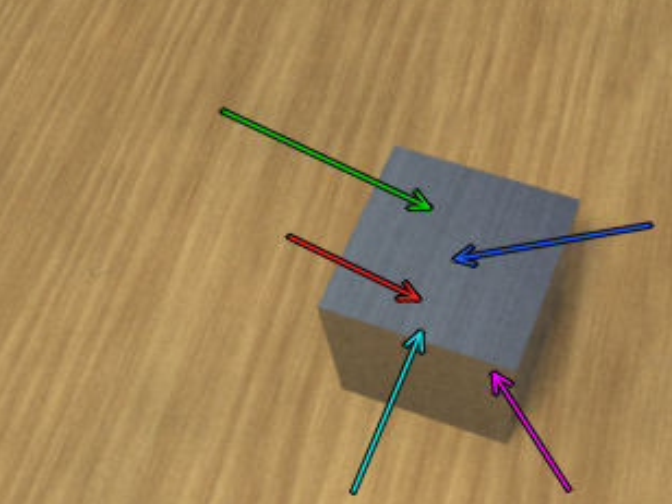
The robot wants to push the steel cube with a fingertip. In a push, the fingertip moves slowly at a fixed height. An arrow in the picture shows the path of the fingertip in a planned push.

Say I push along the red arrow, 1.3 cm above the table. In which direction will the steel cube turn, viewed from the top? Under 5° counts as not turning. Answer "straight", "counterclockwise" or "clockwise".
straight

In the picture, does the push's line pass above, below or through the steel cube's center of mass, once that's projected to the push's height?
Through it

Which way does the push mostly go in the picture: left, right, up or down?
right

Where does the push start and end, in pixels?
From (288, 236) to (417, 298)
